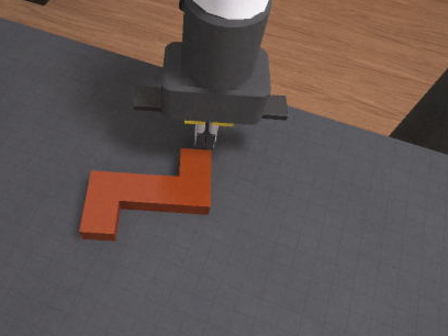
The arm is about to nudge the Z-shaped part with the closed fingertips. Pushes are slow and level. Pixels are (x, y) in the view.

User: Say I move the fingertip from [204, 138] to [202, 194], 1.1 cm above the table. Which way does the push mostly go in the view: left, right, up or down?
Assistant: down

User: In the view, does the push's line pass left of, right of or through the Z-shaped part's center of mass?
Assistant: Right of it

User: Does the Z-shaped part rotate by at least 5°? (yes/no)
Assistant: yes
